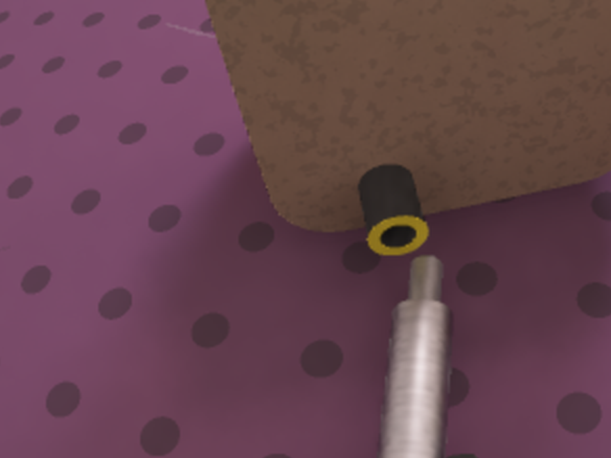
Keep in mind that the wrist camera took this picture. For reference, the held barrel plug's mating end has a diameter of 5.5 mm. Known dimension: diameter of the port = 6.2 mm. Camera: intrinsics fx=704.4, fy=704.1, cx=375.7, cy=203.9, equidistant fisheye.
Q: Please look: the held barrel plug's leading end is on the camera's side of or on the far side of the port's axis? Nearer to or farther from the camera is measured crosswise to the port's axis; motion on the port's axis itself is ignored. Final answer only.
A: Far side
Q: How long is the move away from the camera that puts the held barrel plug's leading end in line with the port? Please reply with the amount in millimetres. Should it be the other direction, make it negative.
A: -8.1
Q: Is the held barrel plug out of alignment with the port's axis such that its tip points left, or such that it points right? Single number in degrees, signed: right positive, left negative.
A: +15
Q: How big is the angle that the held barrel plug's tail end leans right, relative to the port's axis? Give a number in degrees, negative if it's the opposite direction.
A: -15
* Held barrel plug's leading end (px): (427, 261)
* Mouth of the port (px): (398, 236)
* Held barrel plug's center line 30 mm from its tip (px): (414, 421)
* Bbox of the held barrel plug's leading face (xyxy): [416, 254, 438, 268]
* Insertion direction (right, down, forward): [-0.16, -0.74, 0.65]
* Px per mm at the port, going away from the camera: 3.7
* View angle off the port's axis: 52 deg
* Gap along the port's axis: 0.7 mm
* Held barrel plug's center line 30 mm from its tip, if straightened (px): (467, 418)
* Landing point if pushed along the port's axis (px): (426, 258)
